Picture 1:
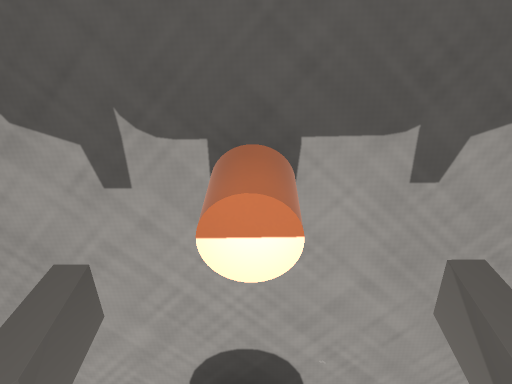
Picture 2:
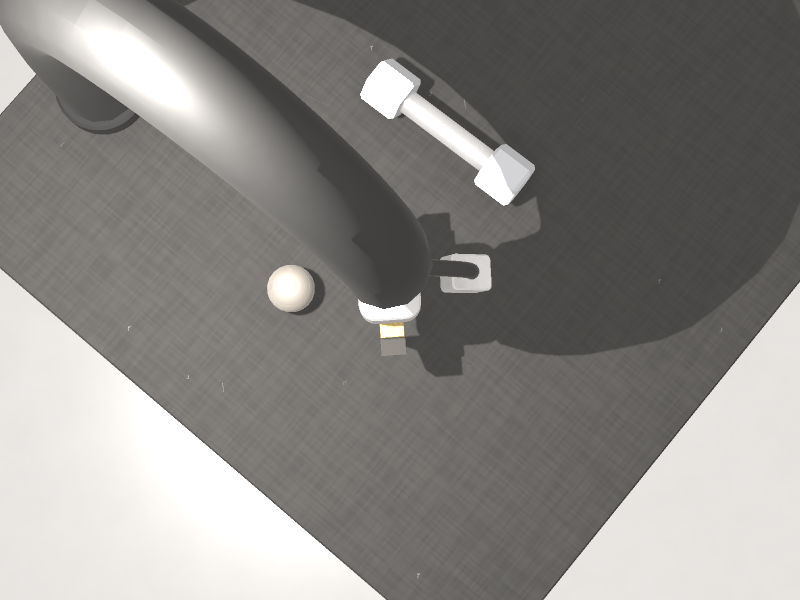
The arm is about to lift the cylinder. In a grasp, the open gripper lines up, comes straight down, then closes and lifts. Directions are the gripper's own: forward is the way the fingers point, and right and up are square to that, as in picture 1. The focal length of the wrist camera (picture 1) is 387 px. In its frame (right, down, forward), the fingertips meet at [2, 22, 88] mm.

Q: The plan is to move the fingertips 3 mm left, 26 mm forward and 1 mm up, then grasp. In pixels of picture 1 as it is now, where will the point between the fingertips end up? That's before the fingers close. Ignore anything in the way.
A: [255, 224]

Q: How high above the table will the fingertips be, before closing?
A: 10 mm

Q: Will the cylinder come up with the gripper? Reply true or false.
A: true

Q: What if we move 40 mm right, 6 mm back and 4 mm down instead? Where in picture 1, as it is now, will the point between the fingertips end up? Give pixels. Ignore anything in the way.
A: [454, 323]

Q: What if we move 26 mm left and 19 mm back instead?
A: [126, 362]

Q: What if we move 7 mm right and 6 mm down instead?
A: [296, 307]

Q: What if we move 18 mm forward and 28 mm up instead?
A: [263, 145]
